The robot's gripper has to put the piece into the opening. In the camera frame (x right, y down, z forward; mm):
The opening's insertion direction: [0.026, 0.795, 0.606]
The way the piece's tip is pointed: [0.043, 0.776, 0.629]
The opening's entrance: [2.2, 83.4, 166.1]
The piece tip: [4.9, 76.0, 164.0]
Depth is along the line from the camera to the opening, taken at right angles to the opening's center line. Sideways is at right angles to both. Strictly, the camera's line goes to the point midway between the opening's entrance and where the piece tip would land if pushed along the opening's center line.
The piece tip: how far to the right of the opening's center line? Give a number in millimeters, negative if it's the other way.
2.8

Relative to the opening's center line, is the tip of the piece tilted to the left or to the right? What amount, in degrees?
Right, 1°

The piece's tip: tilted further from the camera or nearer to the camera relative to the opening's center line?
Further

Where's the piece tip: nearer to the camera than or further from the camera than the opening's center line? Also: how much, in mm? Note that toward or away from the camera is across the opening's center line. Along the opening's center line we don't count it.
Further, 2.8 mm
